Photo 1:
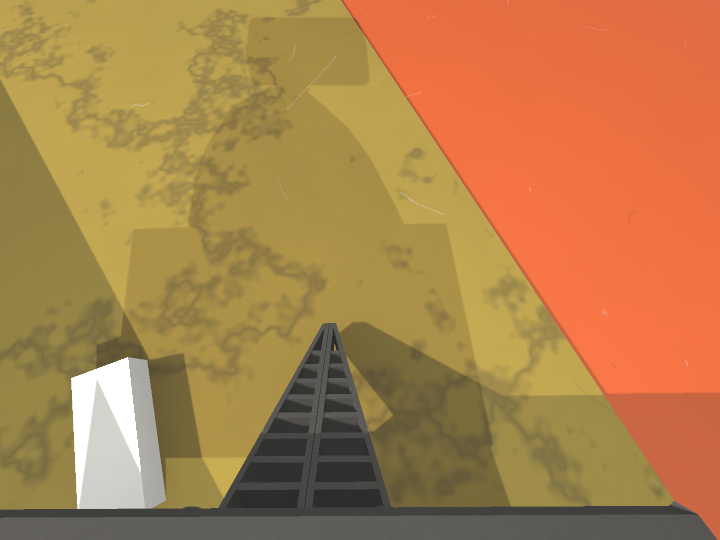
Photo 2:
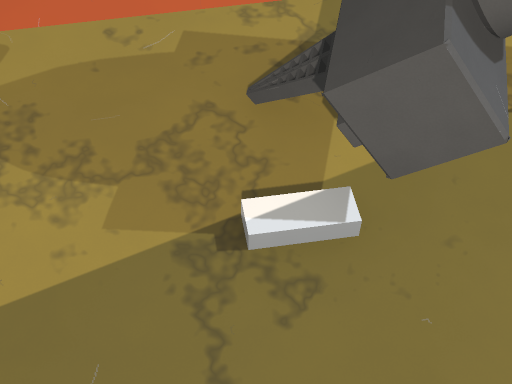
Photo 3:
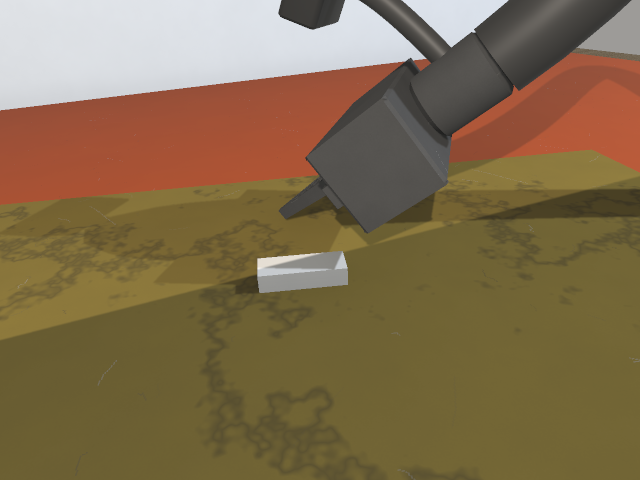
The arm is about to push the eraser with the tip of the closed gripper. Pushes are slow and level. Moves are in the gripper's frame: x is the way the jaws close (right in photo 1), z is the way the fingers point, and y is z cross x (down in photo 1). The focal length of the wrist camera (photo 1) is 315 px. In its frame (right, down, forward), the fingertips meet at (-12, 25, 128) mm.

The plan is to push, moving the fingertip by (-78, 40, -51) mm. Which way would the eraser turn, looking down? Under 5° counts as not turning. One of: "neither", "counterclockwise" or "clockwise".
clockwise
